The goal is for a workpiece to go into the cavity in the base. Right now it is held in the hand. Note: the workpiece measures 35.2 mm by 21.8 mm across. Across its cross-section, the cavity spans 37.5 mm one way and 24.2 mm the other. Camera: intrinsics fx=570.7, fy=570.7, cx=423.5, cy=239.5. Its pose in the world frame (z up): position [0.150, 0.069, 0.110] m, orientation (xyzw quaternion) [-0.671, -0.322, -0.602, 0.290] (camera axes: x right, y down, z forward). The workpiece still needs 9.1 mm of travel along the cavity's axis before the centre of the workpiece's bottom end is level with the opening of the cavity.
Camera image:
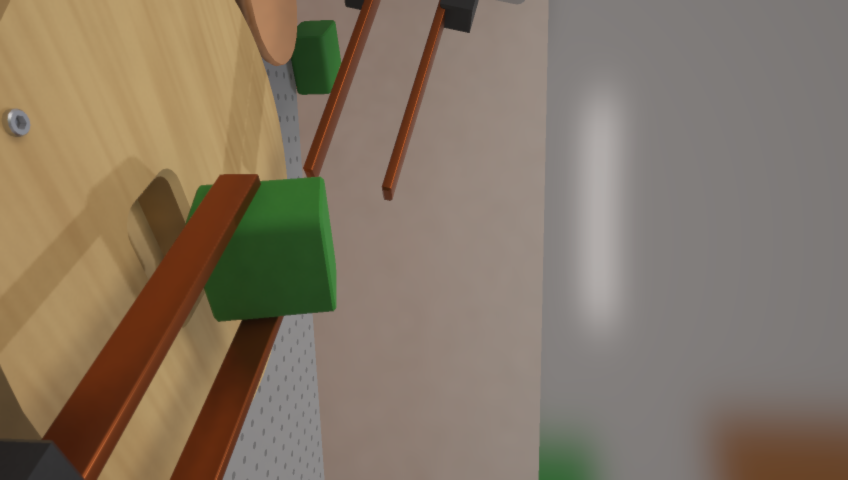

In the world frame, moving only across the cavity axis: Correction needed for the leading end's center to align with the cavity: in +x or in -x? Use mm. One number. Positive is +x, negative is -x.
-1
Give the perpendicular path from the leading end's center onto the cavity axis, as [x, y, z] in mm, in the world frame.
[-1.5, 0.2, 0.0]
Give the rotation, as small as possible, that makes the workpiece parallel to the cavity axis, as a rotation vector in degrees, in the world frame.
[12, -3, 0]
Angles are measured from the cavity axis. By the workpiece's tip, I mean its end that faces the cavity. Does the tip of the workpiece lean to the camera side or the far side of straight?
It leans to the camera side, by 11°.
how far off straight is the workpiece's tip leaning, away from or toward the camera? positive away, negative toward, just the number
-11°
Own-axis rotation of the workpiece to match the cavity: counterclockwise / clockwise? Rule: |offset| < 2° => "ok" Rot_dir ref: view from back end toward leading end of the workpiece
ok
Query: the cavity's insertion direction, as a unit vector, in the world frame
[0.00, 0.00, -1.00]
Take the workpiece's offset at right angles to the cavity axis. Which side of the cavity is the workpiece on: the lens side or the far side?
the far side
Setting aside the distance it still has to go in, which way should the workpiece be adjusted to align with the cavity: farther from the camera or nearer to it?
Nearer
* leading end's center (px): (207,255)
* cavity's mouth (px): (174,250)
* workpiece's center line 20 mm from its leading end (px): (282,249)
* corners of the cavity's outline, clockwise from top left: (170,168), (211,272), (179,330), (126,222)
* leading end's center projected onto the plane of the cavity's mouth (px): (176,255)
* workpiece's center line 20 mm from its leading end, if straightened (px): (278,255)
